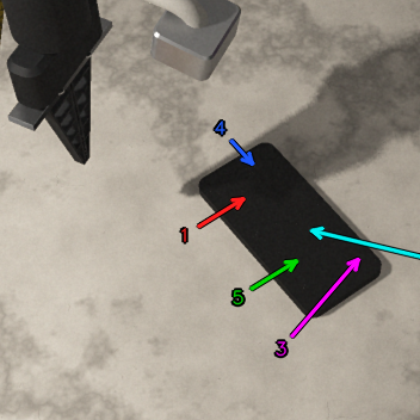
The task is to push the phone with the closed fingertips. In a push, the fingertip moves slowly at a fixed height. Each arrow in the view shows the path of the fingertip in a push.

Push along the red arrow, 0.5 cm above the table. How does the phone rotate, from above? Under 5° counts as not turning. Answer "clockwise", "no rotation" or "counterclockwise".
clockwise
